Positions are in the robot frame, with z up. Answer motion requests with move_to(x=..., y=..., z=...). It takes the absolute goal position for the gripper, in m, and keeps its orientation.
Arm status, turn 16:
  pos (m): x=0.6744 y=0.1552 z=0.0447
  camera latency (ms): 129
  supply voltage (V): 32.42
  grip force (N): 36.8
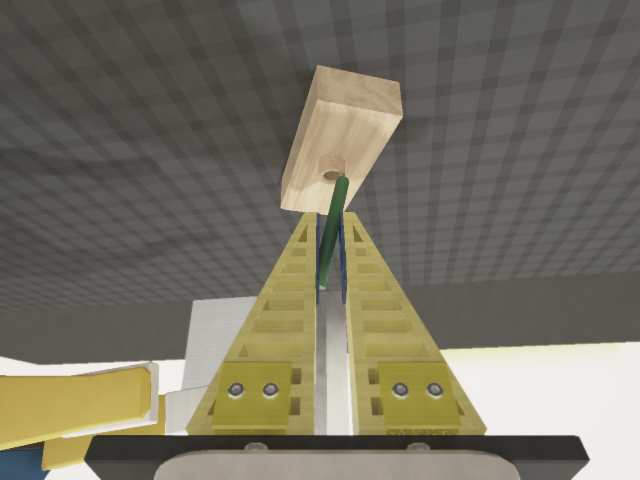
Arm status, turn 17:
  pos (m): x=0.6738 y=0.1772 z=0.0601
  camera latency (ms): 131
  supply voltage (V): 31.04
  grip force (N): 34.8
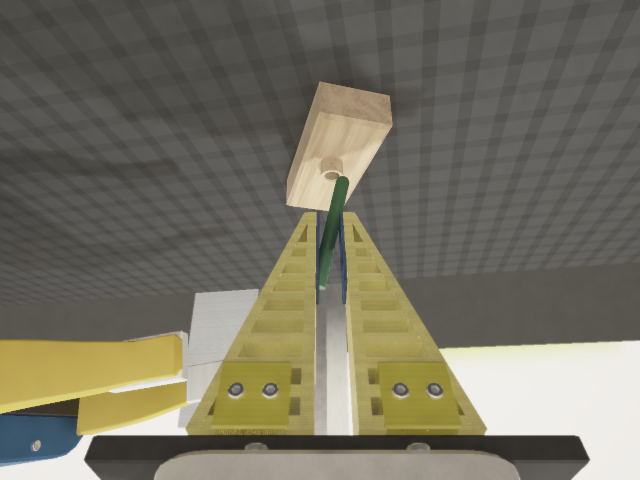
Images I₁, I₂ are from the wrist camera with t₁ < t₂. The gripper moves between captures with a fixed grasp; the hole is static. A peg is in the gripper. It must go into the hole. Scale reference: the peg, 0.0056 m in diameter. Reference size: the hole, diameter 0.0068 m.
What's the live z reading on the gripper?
0.0601 m

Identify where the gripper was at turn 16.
x=0.6744 y=0.1552 z=0.0447
